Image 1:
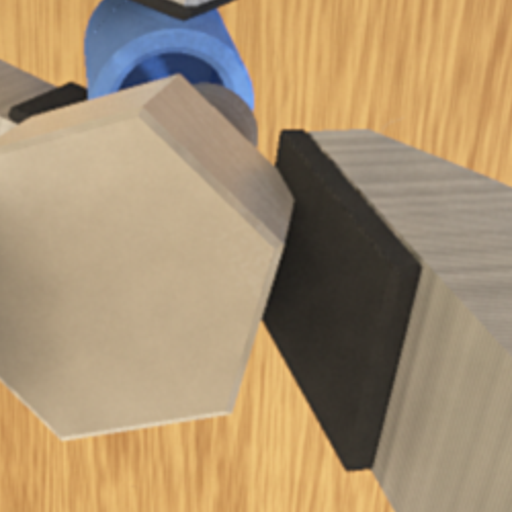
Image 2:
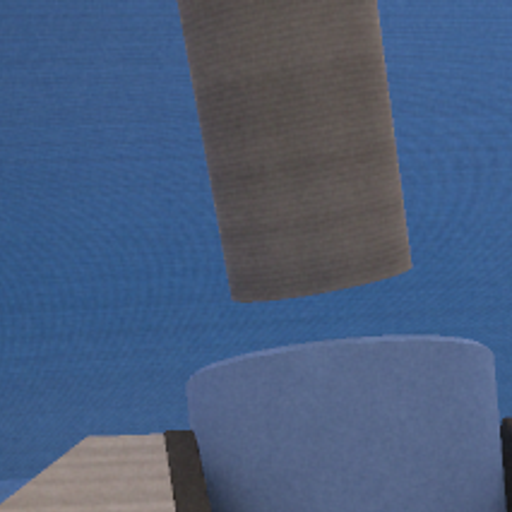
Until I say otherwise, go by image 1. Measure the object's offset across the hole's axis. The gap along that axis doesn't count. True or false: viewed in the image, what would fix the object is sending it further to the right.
False

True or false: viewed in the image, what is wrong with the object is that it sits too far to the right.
True

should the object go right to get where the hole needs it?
no

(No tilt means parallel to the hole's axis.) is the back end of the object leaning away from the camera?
no

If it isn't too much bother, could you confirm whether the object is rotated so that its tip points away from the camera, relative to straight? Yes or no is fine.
Yes

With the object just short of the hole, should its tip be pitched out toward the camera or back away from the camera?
Out toward the camera

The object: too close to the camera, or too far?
Too far

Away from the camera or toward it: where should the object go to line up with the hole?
Toward it

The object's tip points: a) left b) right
b

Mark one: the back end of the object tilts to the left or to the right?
left

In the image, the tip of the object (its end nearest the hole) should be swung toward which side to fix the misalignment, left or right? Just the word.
left
